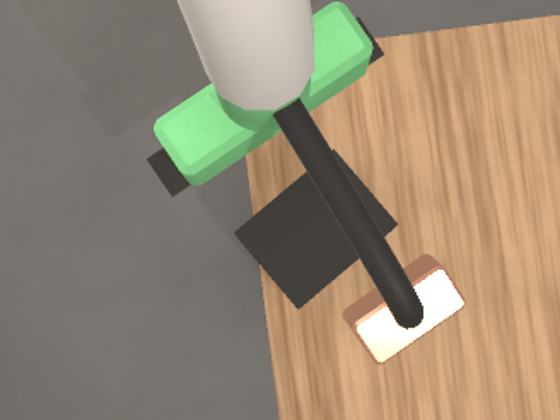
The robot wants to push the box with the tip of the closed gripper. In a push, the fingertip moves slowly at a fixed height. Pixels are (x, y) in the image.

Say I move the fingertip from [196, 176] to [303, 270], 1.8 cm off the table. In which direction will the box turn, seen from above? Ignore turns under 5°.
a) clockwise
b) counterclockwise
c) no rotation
b
